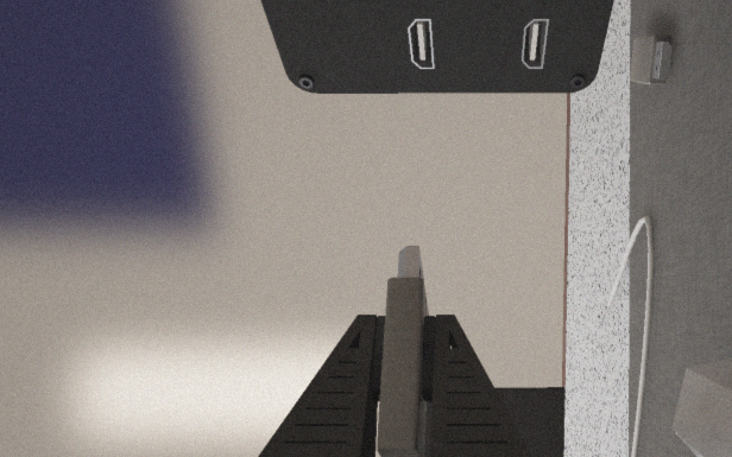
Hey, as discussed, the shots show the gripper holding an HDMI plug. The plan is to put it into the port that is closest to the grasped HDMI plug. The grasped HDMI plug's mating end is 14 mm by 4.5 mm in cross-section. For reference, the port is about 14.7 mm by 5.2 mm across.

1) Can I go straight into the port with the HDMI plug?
Yes. It's lined up and straight, so slide it straight in.
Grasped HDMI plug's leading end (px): [411, 262]
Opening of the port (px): [421, 44]
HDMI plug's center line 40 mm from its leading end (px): [402, 437]
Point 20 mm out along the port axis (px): [418, 100]
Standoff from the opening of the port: 68 mm
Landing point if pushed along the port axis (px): [421, 45]
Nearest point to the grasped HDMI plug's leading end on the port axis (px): [411, 262]
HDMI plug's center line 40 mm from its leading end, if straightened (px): [403, 437]
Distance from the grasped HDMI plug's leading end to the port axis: 0 mm
